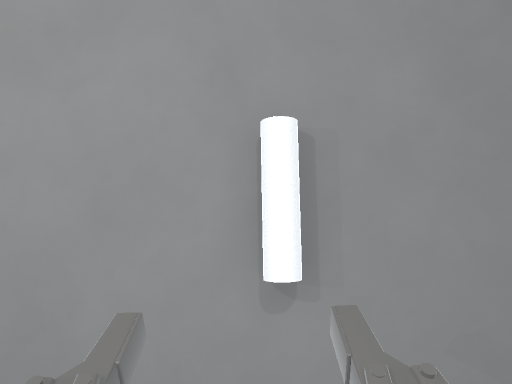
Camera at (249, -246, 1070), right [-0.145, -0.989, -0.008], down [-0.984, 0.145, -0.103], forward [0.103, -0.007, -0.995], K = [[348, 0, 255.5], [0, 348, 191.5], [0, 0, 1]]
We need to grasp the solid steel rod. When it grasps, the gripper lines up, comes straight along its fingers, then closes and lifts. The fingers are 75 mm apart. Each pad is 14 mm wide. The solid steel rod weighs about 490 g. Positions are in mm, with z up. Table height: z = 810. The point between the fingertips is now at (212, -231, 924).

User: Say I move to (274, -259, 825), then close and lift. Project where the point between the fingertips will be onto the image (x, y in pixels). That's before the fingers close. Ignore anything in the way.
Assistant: (273, 190)

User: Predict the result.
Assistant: It's held firmly, and lifts cleanly.

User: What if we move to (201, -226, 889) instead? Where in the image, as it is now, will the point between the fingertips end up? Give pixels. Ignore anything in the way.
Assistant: (234, 329)

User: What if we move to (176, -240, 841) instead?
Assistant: (267, 343)

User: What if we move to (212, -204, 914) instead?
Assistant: (176, 326)

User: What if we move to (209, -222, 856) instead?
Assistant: (230, 300)

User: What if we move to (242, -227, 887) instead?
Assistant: (226, 246)

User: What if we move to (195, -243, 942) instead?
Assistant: (273, 383)

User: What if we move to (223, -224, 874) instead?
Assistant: (226, 279)
